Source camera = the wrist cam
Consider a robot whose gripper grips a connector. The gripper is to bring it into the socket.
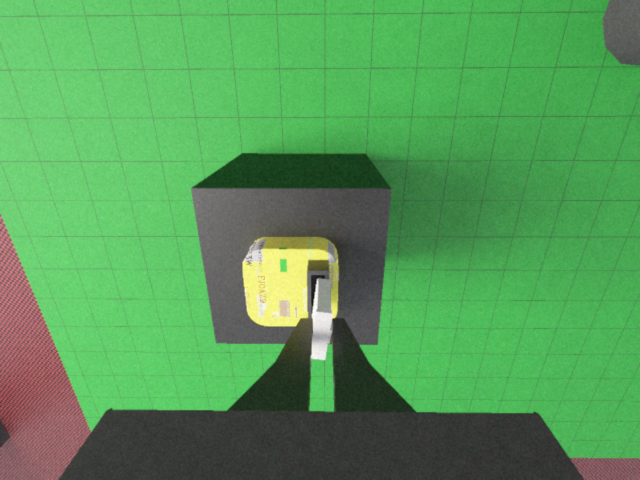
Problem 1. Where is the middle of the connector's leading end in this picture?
[321, 298]
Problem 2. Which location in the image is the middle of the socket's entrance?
[318, 295]
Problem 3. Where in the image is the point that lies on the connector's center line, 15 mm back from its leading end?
[320, 316]
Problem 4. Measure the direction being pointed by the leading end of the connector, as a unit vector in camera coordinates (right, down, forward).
[0.02, -0.40, 0.92]
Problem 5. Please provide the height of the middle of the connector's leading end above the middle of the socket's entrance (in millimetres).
1.6
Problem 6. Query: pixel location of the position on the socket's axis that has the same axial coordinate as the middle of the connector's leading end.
[318, 297]
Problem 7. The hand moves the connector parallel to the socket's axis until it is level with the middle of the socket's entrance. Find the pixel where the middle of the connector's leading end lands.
[321, 296]
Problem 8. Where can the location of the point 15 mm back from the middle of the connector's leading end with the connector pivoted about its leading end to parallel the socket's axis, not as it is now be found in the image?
[321, 316]
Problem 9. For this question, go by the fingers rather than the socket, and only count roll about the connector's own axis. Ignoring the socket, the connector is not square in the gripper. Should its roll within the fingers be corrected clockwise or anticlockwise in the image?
Anticlockwise
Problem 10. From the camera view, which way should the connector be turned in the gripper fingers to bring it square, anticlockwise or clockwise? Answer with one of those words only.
anticlockwise
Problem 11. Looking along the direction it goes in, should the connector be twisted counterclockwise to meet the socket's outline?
Yes.
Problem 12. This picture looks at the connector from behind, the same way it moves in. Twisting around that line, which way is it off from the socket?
Clockwise.
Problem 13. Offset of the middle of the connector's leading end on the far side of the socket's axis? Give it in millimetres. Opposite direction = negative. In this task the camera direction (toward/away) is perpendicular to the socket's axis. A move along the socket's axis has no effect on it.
0.8
